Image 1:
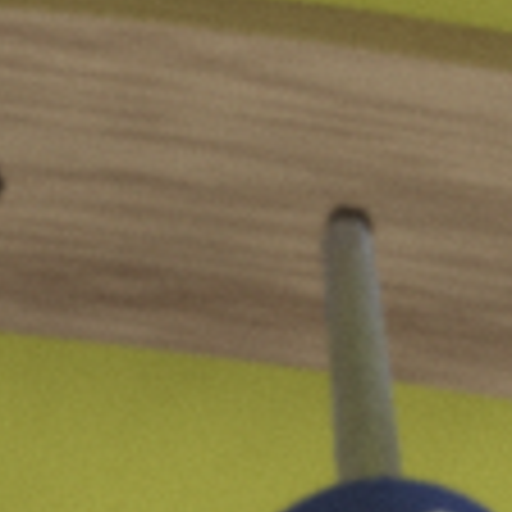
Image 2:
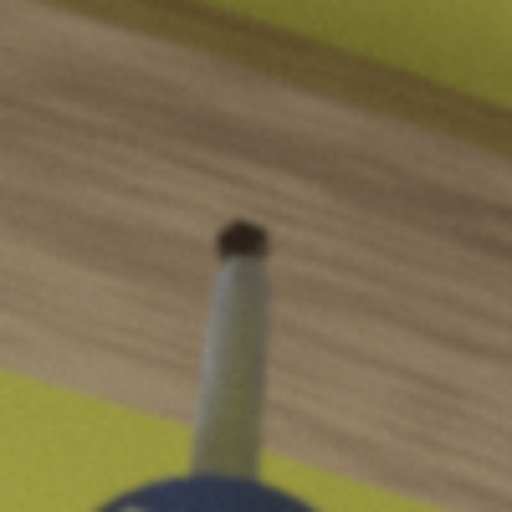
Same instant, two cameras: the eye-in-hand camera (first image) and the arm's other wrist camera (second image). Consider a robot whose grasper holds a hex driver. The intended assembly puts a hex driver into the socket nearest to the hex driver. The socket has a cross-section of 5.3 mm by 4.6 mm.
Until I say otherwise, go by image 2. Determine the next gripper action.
Tilt the hex driver's rear end 3 degrees right and 3 degrees to the far side, pivoting on its tip. Roll it 9 degrees clockwise, as seen from its rear end. Shift the hex driver 1 mm to the near side. Then guide it straight in.
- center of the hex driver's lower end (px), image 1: (346, 239)
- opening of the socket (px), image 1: (348, 228)
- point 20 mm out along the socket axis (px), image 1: (339, 286)
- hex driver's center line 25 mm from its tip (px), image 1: (355, 329)
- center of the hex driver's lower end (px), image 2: (243, 278)
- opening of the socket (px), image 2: (243, 245)
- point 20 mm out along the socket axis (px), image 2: (251, 318)
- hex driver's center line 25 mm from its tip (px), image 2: (235, 363)
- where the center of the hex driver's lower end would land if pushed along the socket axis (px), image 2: (240, 254)
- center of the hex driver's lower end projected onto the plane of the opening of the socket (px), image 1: (349, 219)
